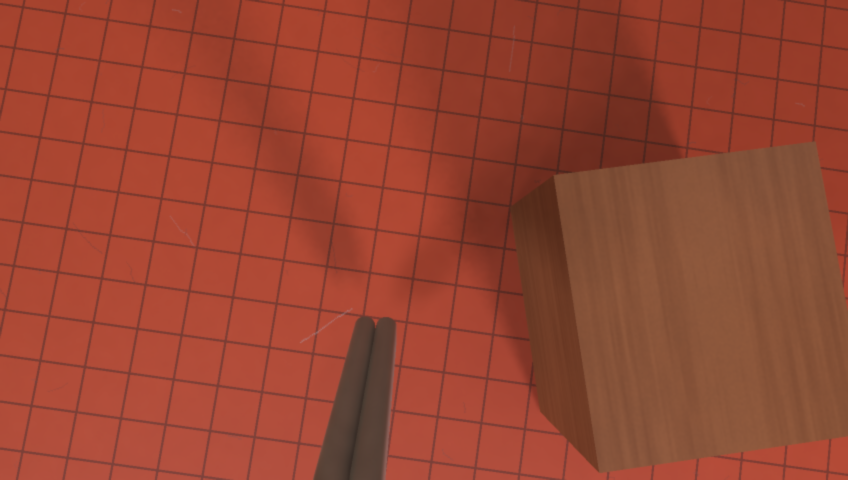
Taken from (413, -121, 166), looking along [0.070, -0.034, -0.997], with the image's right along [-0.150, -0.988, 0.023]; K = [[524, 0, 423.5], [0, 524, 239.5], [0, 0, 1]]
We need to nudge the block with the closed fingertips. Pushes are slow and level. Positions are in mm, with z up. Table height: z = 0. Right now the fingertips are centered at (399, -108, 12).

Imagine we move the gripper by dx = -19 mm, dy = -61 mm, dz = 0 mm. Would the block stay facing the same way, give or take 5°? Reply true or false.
false
